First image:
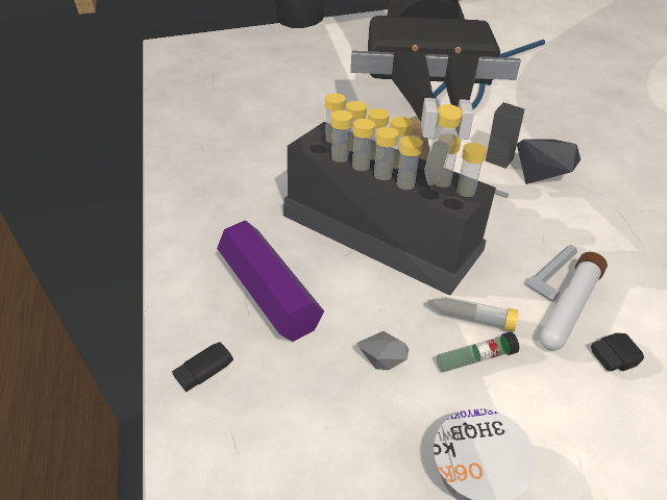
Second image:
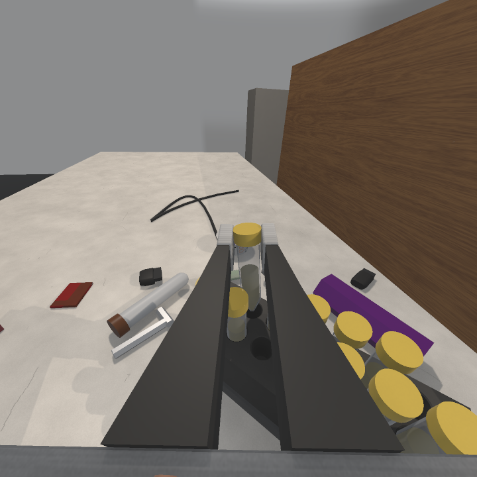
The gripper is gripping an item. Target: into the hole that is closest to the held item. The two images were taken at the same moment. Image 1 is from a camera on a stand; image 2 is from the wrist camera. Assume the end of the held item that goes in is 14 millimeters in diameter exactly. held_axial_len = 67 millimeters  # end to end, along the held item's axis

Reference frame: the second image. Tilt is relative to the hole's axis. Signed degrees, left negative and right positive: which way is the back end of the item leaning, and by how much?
-3°

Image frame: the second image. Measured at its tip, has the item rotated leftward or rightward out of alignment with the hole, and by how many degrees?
Rightward, 3°

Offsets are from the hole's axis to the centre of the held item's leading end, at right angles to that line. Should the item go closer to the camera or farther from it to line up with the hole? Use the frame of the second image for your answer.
Farther

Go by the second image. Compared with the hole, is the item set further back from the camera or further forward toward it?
Further forward

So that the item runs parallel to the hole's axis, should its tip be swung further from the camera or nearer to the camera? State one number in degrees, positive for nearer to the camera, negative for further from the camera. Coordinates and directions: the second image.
-8
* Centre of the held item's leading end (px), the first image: (430, 184)
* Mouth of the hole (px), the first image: (429, 193)
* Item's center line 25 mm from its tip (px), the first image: (437, 159)
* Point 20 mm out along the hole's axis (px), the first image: (433, 171)
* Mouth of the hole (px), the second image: (252, 309)
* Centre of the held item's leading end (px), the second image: (252, 309)
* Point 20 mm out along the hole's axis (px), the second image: (252, 293)
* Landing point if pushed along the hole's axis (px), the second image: (252, 313)
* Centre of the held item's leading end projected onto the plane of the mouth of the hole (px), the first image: (429, 190)
